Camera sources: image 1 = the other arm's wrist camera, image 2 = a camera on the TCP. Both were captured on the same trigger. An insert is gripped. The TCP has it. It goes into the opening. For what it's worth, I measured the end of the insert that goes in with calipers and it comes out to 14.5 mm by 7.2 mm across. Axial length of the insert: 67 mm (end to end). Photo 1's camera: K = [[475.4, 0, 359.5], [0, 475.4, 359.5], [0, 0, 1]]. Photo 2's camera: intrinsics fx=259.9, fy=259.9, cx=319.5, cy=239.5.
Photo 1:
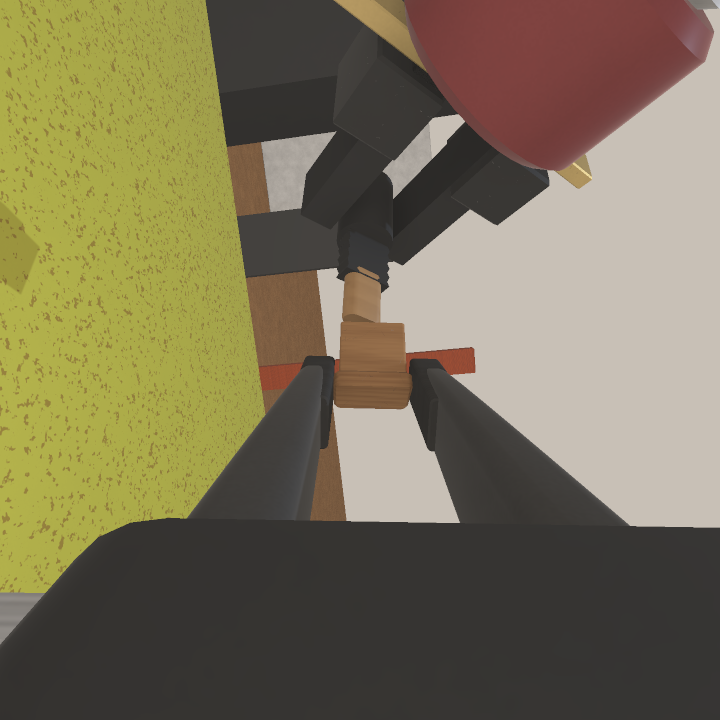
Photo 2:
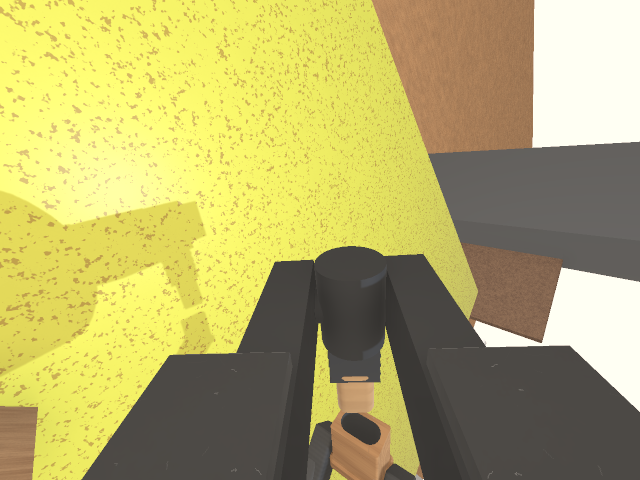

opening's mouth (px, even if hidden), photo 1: (371, 334)
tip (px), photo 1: (361, 323)
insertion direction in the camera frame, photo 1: [-0.01, 0.85, -0.53]
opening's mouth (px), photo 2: (360, 426)
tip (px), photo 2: (355, 404)
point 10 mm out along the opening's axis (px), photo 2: (359, 409)
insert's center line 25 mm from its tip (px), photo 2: (353, 360)
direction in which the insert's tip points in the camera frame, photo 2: [0.08, 0.91, 0.41]
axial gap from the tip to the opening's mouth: 6.9 mm
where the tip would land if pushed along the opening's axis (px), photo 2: (356, 416)
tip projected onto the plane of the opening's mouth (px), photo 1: (361, 339)
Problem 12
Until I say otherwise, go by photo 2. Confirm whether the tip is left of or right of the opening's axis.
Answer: left
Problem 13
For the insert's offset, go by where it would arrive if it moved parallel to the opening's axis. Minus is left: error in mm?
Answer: -1.5 mm
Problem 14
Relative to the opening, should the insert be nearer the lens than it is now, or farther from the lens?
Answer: Nearer
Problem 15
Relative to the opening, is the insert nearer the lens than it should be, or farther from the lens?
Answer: Farther
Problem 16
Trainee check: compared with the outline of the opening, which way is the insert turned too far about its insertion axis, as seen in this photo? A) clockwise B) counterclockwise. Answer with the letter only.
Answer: B
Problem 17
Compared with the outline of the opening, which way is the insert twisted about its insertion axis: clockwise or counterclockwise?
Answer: It's twisted counterclockwise.
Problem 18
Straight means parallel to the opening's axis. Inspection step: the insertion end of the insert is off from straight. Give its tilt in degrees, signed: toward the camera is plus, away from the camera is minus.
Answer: -4°
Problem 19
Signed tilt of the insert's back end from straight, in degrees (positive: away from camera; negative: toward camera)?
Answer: -4°
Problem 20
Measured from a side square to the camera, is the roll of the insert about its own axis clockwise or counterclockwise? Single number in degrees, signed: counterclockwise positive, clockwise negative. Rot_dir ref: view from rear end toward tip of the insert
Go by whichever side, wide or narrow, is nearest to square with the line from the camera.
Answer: 2
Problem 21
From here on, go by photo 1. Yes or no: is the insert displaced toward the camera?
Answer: No
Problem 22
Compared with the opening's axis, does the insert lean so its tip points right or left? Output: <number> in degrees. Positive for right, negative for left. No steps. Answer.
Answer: -2
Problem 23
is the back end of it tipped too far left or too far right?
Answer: right
